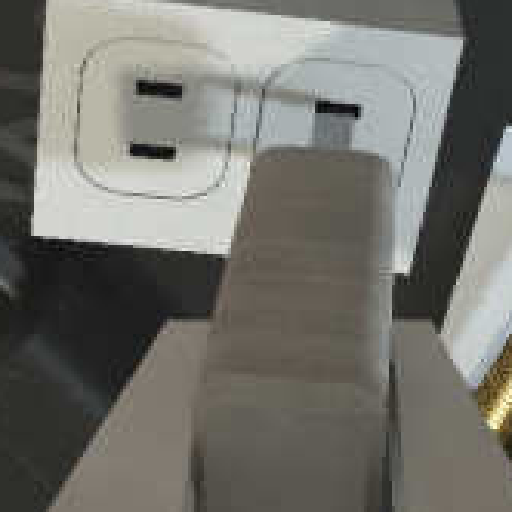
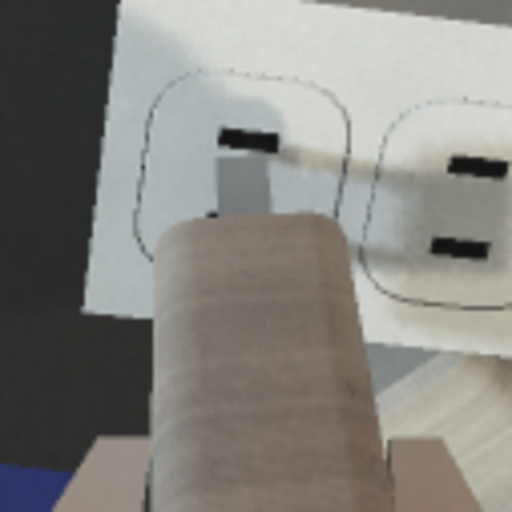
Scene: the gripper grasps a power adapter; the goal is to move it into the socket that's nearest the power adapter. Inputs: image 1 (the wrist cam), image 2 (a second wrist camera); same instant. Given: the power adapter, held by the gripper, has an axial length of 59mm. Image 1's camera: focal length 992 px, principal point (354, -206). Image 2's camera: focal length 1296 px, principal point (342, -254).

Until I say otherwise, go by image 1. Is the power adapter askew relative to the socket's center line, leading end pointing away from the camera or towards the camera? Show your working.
If it were straight, the power adapter would be seen about 40° from end-on
It's seen about 37° from end-on
Its rear end leans 40 - 37 = 3° towards the camera, so its leading end points away from the camera
Answer: away
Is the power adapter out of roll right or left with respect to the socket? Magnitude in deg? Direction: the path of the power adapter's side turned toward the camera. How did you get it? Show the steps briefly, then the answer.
Across its leading end, its midline runs from (314, 148) to (352, 151)
Matched to the socket, that would run from (314, 146) to (352, 153)
So it's rolled about 7° left
Answer: 7° left
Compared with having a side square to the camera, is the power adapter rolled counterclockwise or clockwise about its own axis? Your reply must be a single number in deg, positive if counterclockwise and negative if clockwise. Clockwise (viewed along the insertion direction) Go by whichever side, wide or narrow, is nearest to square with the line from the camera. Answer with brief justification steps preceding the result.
Across its leading end, its midline runs from (314, 148) to (352, 151)
Square to the camera, that would run from (314, 146) to (352, 152)
So it's rolled about 5° counterclockwise
Answer: +5
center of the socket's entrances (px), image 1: (332, 141)
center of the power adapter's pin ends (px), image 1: (333, 149)
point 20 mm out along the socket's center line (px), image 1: (333, 231)
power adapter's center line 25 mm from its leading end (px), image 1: (317, 262)
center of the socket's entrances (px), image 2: (242, 182)
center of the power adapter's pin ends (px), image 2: (240, 200)
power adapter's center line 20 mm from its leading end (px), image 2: (249, 325)
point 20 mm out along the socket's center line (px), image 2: (234, 296)
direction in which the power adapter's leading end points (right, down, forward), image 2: [-0.13, -0.37, 0.92]
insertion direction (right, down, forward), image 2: [-0.03, -0.32, 0.95]
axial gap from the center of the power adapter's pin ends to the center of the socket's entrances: 2.8 mm
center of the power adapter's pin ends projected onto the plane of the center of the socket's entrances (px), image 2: (241, 186)
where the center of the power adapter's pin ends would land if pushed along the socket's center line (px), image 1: (333, 138)
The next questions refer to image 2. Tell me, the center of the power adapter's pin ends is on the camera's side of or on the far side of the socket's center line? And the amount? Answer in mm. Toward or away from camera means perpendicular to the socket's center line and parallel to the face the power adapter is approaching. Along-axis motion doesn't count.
0.6 mm to the far side
